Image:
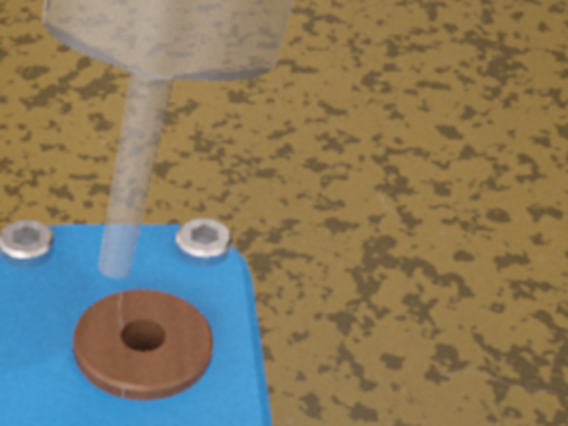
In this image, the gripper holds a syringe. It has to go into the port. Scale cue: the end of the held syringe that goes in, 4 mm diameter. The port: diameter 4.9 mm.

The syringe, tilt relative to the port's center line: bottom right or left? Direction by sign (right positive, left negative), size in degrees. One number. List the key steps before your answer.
Bottom at (113, 270)
20 mm back along its center line: (152, 75)
If it were straight, that would be at (117, 98)
The difference has a component of 34.0 px right
At about 11.34 px/mm, that's 34.0 / 11.34 = 3.0 mm
Its top leans asin(3.0 / 20) = 9° that way, so its bottom points left
Answer: -9
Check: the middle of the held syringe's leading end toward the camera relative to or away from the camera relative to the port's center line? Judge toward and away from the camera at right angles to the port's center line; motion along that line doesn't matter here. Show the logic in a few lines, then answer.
Bottom at (113, 270), port at (143, 335)
Gap along the axis ≈ 8.2 mm
Pushed straight in, it lands at (112, 326)
Its miss has a component of 8.0 px away from the camera
Scale that way ≈ 6.71 px/mm
Offset = 8.0 / 6.71 = 1.2 mm
Answer: Away
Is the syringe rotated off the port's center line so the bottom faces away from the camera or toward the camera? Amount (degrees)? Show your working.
If it were straight, the syringe would be seen about 47° from end-on
It's seen about 62° from end-on
Its top leans 62 - 47 = 15° away from the camera, so its bottom points toward the camera
Answer: Toward, 15°
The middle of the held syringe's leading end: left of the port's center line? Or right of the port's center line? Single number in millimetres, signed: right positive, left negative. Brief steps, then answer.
Bottom at (113, 270), port at (143, 335)
Gap along the axis ≈ 8.2 mm
Pushed straight in, it lands at (112, 326)
Its miss has a component of 30.8 px left
Scale that way ≈ 9.31 px/mm
Offset = 30.8 / 9.31 = 3.3 mm
Answer: -3.3
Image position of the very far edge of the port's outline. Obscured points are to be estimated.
(143, 319)
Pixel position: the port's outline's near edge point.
(142, 351)
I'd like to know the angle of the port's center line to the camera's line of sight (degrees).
44°
